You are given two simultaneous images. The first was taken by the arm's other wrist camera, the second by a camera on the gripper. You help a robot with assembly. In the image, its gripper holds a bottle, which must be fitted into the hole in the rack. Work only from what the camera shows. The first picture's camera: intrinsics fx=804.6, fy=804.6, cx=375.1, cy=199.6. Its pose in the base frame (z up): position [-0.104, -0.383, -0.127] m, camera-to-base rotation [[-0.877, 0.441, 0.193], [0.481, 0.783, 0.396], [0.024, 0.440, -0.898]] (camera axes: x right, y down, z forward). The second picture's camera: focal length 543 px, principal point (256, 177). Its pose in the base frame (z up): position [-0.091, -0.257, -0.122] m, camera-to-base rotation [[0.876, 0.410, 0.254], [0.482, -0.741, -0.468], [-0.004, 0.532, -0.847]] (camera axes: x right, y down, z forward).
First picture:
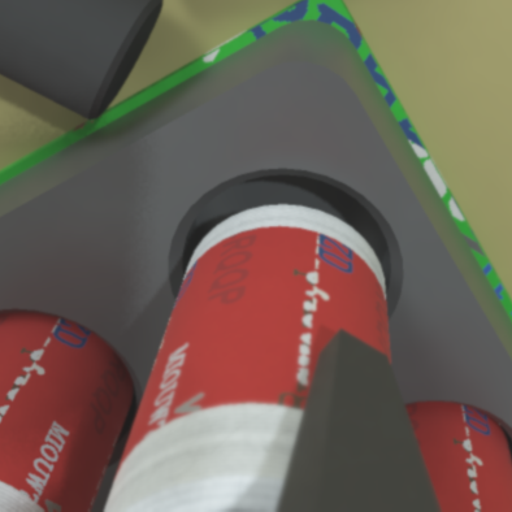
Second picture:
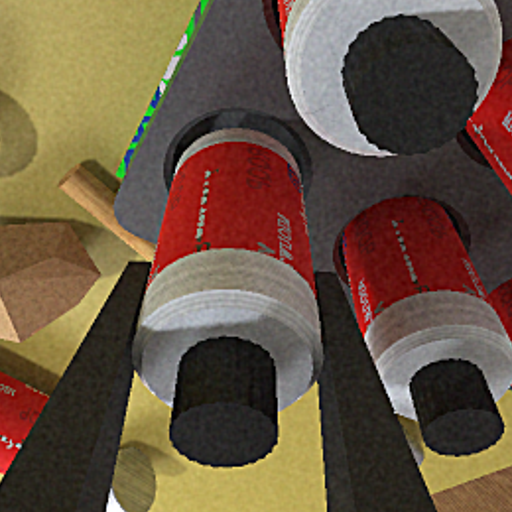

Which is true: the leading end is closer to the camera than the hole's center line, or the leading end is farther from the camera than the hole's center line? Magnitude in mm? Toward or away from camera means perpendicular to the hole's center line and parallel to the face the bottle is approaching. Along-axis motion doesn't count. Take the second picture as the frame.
Closer, 0.4 mm
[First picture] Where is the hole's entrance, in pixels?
(286, 275)
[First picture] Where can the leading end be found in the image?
(286, 286)
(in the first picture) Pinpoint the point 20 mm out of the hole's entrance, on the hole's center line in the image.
(276, 346)
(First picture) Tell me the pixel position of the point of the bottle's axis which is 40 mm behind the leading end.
(264, 465)
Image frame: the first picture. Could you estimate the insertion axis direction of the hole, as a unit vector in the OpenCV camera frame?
[-0.02, -0.44, 0.90]
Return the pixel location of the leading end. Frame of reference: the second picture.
(237, 180)
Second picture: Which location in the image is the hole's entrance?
(238, 175)
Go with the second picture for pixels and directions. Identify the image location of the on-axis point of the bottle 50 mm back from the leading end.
(229, 326)
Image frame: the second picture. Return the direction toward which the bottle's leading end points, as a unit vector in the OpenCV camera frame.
[0.00, -0.52, 0.85]
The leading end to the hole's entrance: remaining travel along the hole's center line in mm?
3.1 mm
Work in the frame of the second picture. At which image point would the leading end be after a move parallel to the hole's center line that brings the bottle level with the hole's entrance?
(238, 174)
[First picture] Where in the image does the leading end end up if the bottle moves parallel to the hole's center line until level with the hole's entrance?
(288, 276)
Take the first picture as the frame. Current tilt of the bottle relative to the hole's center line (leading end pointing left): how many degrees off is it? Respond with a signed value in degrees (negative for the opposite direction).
0
